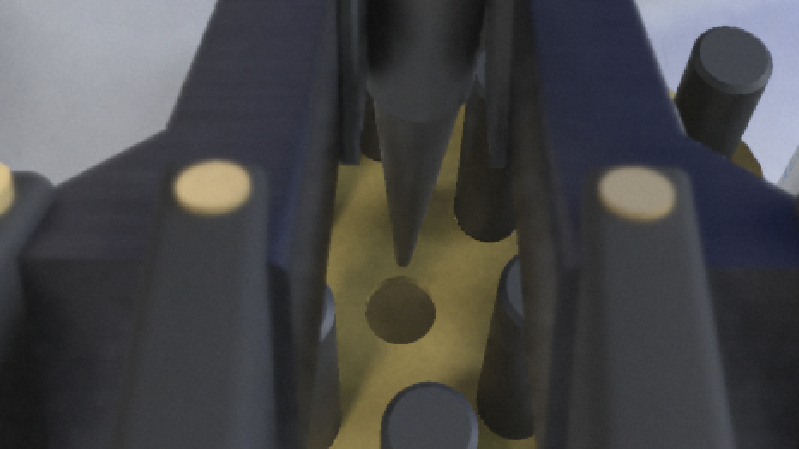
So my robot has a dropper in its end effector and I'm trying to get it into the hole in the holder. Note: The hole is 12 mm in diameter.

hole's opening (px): (400, 309)
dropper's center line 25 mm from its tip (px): (410, 181)
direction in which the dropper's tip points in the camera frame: [-0.05, 0.60, 0.80]
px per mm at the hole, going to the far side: 5.7
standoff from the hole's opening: 0.036 m
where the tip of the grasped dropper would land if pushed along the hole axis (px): (399, 348)
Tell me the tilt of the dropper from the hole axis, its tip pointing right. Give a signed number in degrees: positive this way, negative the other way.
-1
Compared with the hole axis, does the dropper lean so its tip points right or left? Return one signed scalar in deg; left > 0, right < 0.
1
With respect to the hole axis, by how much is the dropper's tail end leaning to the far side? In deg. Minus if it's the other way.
0
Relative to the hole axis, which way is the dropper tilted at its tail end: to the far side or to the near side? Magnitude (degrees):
0°
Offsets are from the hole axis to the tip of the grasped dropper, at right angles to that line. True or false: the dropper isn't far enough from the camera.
True
